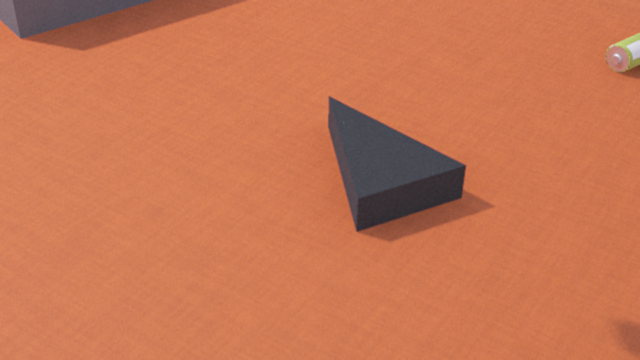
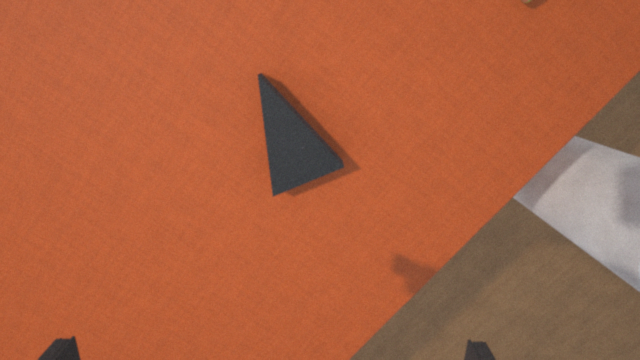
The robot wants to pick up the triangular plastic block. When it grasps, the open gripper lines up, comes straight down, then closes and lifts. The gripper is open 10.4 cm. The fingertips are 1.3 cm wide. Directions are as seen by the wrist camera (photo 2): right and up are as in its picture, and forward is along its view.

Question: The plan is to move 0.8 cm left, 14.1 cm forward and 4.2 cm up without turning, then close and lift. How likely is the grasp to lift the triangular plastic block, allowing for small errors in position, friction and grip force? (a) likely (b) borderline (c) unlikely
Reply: b

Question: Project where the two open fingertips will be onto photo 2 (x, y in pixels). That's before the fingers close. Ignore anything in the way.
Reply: [208, 187] and [368, 189]

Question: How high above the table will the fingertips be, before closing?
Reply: 0.4 cm
